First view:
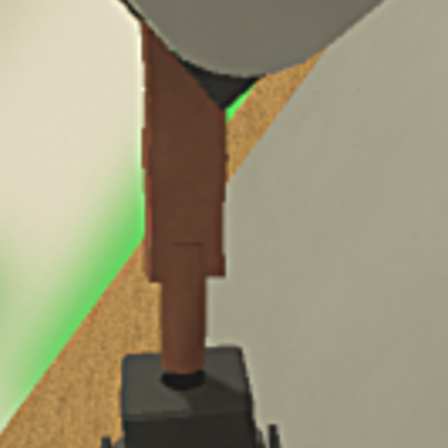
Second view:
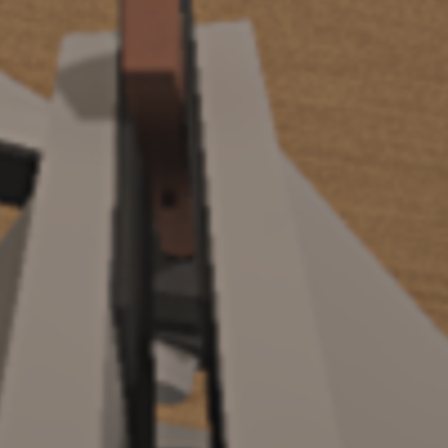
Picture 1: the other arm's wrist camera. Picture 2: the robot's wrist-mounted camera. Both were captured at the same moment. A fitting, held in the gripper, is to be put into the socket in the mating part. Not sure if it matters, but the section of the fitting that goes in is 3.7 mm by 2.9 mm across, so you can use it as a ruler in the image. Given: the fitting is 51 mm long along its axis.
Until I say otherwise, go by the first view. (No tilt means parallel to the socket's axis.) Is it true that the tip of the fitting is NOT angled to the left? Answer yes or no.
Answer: no

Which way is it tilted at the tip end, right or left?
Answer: left

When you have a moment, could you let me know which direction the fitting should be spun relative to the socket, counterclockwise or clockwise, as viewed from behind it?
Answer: Clockwise
